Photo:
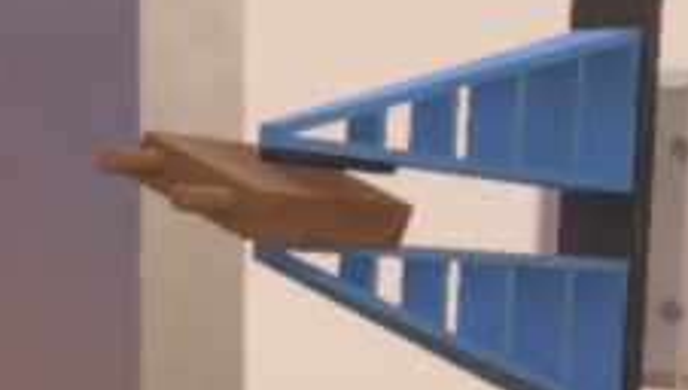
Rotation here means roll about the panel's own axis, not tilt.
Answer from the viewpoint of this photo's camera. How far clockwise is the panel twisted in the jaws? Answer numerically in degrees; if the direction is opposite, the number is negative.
20
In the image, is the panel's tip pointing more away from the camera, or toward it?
Toward
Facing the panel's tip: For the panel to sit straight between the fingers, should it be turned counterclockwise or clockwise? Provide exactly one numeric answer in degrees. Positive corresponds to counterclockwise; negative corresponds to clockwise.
20
